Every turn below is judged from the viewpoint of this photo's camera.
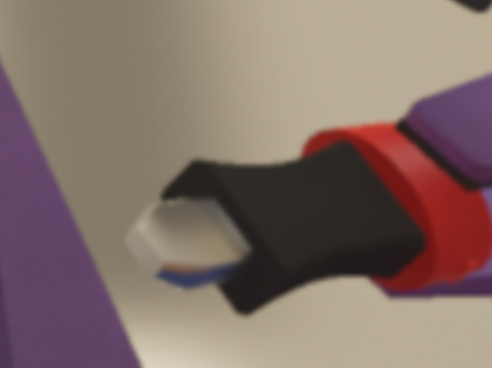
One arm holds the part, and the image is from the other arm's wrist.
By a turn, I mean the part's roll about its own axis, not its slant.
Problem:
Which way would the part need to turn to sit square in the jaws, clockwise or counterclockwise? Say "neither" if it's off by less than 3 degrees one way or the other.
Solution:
counterclockwise
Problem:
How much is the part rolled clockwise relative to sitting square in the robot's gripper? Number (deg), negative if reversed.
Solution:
10.0
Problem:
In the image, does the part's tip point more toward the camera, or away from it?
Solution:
toward
